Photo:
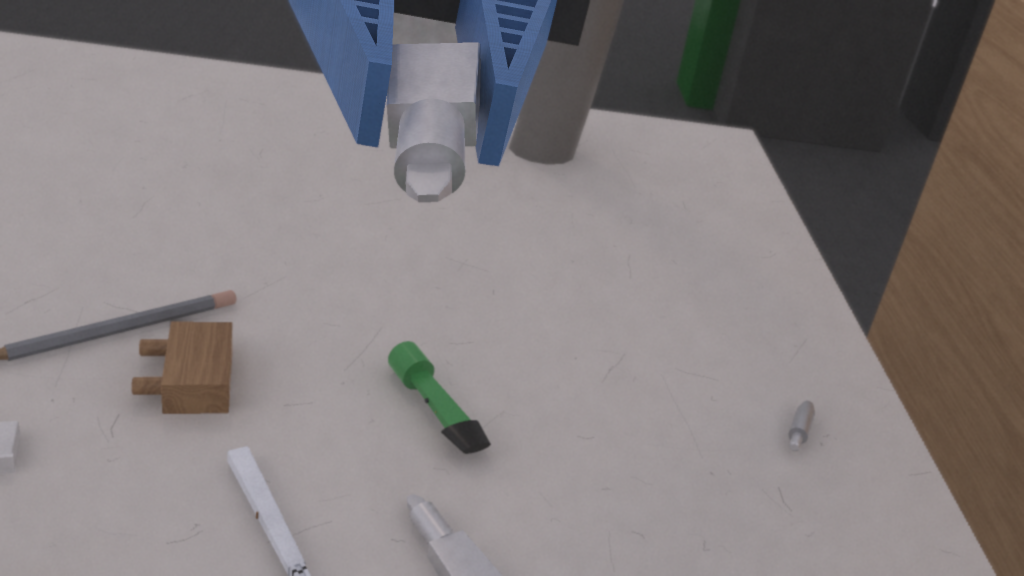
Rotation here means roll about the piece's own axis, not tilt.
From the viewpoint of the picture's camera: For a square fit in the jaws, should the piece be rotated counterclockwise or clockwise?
Clockwise
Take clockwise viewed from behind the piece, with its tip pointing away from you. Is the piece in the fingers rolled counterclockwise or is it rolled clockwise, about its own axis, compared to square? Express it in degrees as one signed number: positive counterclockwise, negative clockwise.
-13
